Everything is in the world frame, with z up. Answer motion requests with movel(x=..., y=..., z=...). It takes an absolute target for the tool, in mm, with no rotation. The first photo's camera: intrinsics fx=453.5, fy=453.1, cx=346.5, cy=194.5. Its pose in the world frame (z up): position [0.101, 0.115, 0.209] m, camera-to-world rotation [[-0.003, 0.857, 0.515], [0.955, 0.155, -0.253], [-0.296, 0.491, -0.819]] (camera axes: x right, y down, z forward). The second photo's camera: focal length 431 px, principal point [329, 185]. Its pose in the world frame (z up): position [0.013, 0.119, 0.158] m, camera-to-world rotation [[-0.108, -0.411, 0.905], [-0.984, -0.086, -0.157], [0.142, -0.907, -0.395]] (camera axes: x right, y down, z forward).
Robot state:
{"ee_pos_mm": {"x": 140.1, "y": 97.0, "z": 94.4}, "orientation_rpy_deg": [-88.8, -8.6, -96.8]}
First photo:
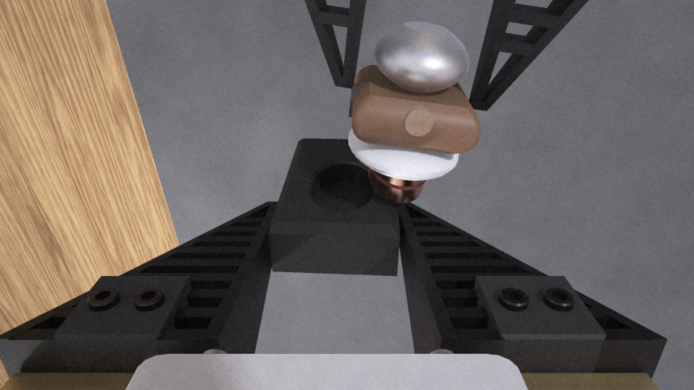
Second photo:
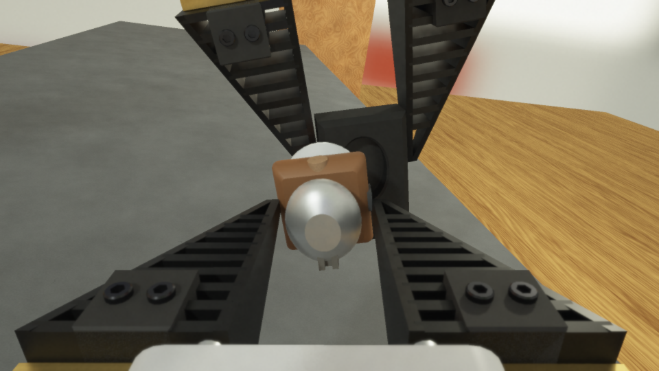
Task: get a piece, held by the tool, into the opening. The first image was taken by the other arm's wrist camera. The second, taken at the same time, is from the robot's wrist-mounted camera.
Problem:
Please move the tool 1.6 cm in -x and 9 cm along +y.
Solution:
movel(x=124.1, y=187.0, z=94.4)
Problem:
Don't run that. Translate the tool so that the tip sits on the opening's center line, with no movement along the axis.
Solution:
movel(x=140.2, y=81.6, z=96.6)
